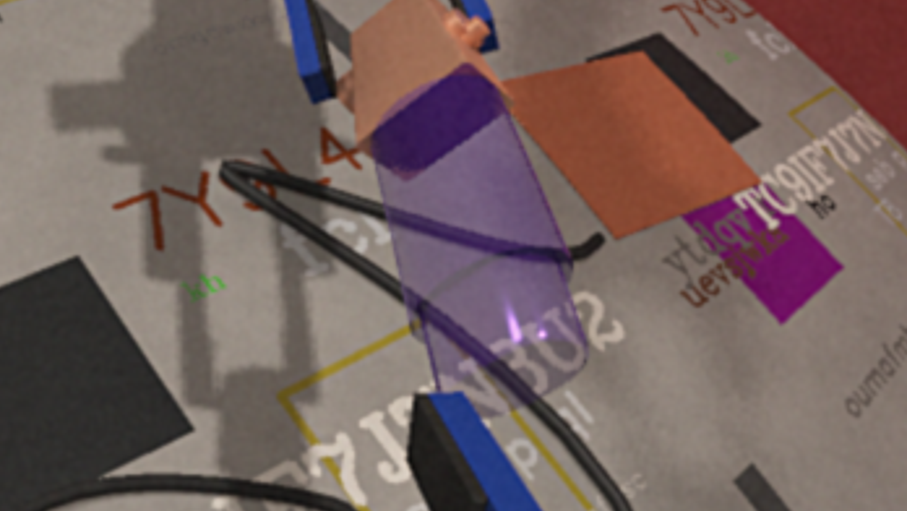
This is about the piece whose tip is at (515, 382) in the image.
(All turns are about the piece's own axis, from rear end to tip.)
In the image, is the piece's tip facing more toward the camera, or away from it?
Toward

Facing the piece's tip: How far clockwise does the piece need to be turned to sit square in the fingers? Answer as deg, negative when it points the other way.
27
